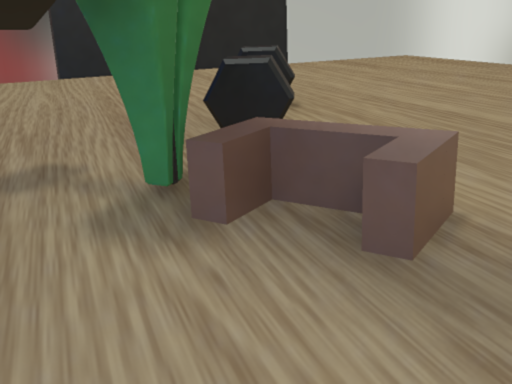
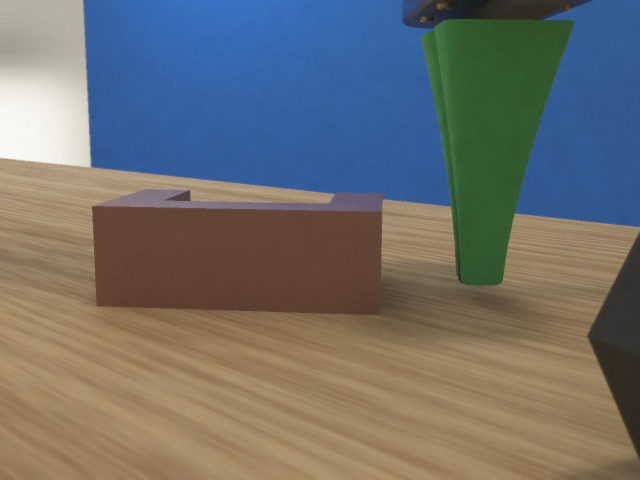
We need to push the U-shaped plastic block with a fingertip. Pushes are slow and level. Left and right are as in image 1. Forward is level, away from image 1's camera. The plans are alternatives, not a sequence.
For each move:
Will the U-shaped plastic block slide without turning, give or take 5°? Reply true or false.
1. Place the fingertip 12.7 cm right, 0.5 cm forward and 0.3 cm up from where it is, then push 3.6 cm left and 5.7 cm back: false
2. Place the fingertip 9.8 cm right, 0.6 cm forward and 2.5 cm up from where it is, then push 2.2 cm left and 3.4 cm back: false
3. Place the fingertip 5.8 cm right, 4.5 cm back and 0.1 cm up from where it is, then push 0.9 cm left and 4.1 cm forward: false
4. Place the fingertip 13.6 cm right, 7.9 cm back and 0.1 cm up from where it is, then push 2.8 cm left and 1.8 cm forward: true
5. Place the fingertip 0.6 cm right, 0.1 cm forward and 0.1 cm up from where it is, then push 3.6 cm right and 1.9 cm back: true
